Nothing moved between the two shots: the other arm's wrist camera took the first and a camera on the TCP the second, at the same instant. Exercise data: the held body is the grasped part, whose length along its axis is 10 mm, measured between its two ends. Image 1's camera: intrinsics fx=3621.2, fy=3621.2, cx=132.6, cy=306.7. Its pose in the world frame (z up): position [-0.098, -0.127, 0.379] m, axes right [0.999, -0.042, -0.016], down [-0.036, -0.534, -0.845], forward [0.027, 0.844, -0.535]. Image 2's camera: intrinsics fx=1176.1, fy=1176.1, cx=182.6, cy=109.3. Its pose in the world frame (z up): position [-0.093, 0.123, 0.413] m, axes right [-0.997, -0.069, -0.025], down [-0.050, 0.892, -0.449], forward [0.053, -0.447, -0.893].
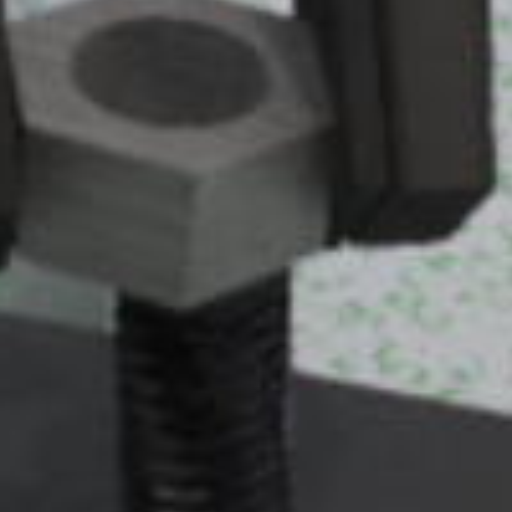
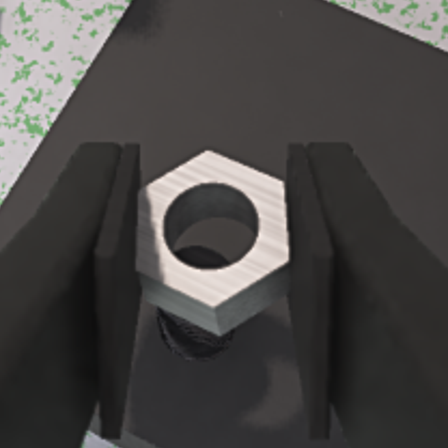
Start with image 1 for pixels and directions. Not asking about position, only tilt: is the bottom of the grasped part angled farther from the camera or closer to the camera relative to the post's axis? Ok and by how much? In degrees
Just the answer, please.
5° farther
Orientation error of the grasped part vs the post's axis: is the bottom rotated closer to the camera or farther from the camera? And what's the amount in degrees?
5° farther
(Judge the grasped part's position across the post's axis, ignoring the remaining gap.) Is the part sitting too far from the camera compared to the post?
No
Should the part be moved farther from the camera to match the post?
Yes
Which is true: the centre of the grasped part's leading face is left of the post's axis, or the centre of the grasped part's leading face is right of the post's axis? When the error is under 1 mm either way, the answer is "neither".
Left
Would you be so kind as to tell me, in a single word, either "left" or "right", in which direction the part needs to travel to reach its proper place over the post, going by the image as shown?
right
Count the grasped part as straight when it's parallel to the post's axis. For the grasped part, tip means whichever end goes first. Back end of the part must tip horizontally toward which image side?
Left
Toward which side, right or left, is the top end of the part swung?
right
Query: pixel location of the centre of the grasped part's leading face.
(157, 206)
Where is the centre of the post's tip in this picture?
(202, 262)
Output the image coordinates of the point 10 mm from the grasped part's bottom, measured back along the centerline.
(170, 74)
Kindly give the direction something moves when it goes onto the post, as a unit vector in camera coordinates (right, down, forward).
[0.02, 0.84, 0.53]
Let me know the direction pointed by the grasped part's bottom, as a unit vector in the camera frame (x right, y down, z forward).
[-0.08, 0.80, 0.60]
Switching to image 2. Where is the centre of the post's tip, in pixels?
(195, 284)
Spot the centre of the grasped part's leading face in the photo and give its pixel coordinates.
(217, 259)
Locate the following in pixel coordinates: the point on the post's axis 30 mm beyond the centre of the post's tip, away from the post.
(191, 201)
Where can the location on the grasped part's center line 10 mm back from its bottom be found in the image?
(210, 226)
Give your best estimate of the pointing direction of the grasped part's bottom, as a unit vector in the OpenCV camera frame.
[0.11, 0.53, 0.84]
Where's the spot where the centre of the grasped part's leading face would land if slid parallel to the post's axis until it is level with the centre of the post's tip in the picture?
(217, 272)
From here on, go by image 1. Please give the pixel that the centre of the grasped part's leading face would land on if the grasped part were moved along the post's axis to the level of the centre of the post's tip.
(158, 279)
